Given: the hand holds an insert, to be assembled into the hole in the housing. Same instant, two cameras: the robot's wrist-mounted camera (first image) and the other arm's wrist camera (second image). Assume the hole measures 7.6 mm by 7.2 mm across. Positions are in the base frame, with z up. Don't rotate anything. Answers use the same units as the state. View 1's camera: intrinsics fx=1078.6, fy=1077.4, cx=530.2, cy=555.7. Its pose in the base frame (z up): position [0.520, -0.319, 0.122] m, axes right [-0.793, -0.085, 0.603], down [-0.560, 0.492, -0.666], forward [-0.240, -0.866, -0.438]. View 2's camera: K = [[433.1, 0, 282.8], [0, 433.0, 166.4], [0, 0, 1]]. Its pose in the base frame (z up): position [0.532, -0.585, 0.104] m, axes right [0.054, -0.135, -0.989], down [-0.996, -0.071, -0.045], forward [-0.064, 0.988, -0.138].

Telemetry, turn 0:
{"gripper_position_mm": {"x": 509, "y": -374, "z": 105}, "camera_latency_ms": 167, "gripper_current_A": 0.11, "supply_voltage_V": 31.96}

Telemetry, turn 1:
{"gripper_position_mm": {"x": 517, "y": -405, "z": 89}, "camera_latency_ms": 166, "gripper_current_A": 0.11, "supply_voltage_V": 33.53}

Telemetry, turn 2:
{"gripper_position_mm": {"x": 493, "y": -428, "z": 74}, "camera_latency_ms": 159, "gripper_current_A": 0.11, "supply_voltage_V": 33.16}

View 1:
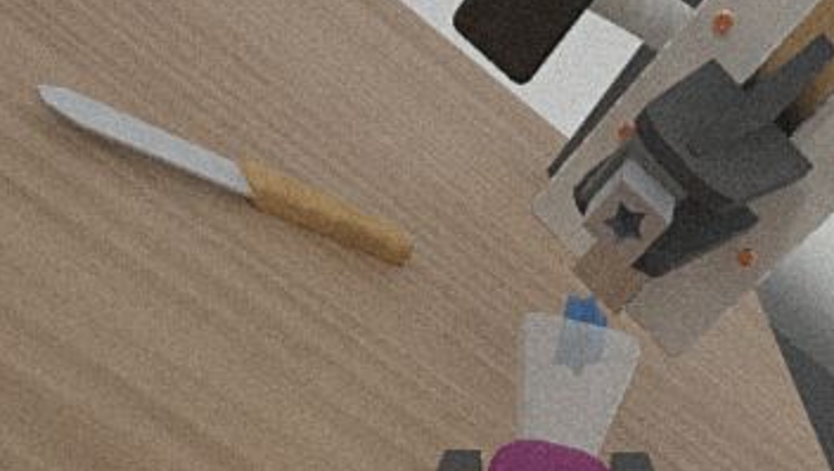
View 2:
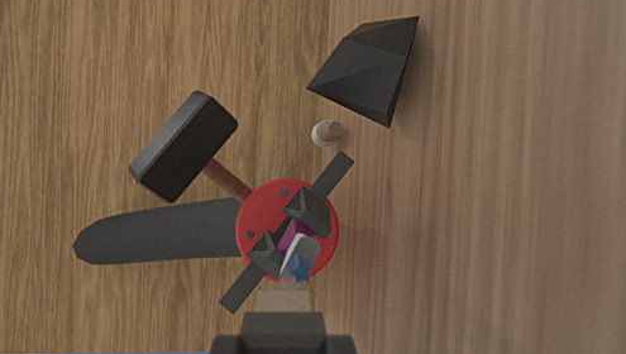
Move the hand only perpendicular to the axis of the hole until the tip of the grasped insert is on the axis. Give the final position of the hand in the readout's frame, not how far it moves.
{"x": 493, "y": -427, "z": 79}
